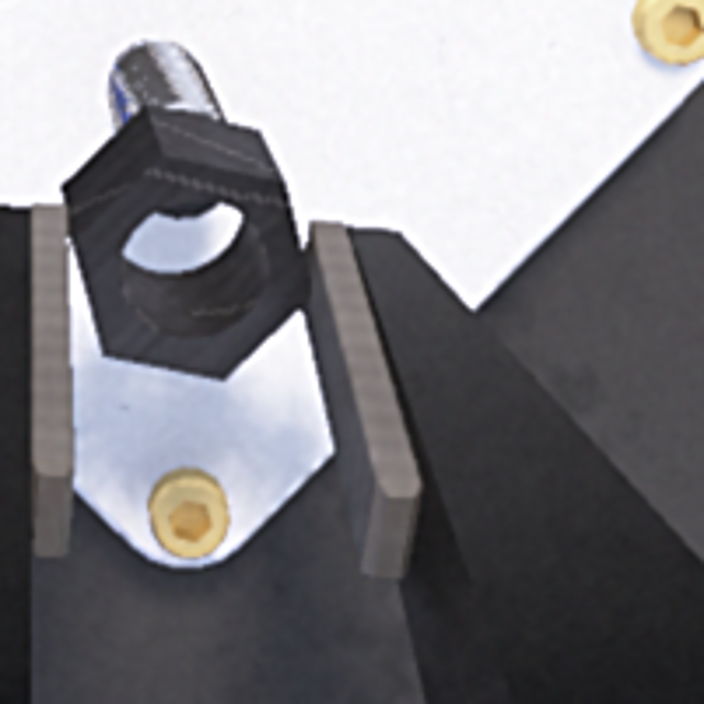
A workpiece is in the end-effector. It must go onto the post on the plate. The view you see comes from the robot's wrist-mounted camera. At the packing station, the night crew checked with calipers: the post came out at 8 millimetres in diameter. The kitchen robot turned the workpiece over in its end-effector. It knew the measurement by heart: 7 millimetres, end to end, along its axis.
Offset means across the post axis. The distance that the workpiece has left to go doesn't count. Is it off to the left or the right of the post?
left
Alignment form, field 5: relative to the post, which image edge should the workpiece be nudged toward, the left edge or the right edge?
Right edge
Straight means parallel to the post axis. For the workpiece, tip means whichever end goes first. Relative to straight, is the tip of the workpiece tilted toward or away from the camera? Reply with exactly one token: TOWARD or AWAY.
TOWARD
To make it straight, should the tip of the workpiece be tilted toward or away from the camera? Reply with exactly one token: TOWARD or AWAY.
AWAY
